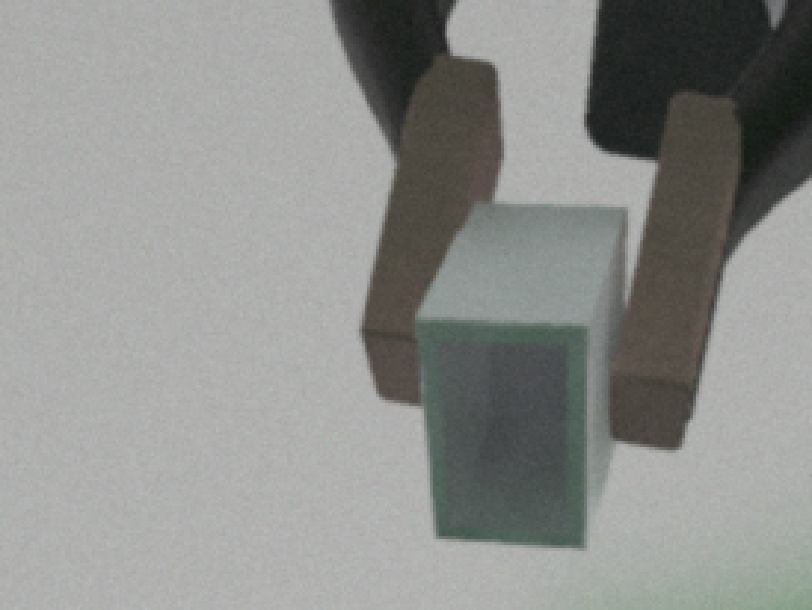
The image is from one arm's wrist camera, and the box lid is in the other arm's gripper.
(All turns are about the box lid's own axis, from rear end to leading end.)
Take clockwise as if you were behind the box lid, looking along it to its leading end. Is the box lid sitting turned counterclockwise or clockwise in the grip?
clockwise
